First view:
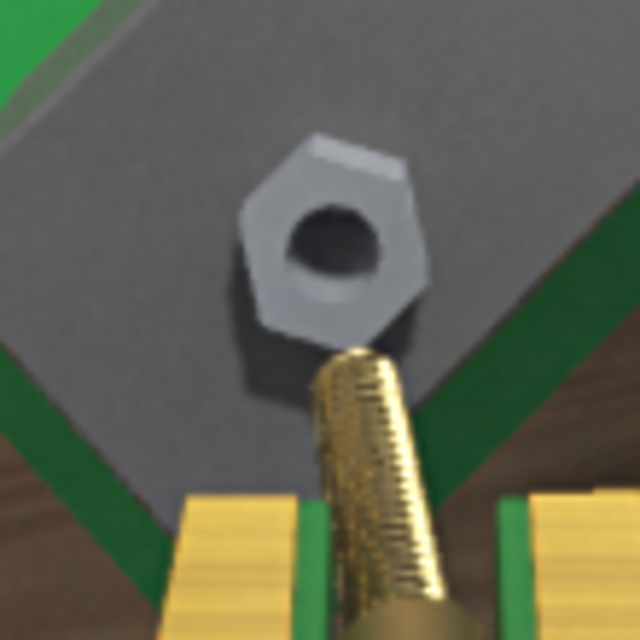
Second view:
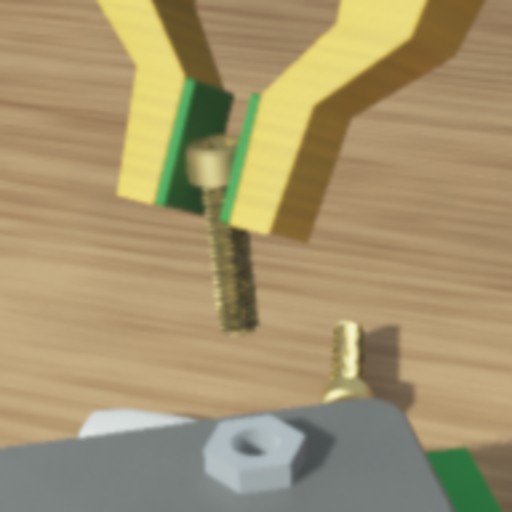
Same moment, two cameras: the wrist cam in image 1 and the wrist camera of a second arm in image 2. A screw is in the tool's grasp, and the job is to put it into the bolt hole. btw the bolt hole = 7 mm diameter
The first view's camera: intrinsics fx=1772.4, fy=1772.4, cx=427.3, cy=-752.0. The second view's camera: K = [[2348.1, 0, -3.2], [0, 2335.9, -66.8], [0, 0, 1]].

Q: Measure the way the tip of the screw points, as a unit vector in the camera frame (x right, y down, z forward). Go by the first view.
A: [-0.17, -0.04, 0.99]
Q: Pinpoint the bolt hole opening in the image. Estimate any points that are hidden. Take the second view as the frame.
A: [254, 442]
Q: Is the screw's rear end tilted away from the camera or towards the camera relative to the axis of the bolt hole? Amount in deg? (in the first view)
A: 8° away
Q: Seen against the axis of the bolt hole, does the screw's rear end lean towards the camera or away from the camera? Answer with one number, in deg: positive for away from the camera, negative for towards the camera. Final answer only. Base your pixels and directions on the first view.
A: +8
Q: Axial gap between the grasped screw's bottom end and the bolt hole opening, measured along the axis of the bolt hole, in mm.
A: 18 mm
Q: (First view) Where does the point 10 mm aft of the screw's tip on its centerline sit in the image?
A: [375, 508]
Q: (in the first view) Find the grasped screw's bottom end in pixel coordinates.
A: [354, 392]
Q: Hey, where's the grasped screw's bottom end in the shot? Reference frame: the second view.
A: [239, 329]
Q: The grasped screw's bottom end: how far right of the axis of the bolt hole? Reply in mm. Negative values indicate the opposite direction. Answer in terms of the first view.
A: +2
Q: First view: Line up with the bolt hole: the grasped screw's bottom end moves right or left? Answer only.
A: Left
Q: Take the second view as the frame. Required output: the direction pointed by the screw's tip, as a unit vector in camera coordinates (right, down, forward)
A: [0.12, 0.98, 0.15]
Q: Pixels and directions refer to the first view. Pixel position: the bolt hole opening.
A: [333, 253]
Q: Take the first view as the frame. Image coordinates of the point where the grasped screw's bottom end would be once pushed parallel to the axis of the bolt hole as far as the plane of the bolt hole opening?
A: [361, 265]
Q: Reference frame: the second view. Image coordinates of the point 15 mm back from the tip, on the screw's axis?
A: [228, 226]
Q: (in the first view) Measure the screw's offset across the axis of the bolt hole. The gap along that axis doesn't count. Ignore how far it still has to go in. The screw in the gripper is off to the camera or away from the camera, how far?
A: Away from the camera, 1 mm.
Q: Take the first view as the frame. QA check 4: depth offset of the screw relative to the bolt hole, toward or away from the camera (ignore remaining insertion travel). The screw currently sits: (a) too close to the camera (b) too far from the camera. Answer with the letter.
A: b
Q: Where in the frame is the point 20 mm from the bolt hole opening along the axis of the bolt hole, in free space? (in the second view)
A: [248, 320]
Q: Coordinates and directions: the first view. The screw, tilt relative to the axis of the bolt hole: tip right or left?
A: Left
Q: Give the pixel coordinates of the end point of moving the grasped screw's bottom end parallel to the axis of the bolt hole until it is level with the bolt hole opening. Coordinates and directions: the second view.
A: [245, 435]
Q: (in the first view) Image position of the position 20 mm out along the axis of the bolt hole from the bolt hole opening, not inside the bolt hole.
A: [319, 399]
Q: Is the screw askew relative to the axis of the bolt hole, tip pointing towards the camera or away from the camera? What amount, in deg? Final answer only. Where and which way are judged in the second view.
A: 12° towards
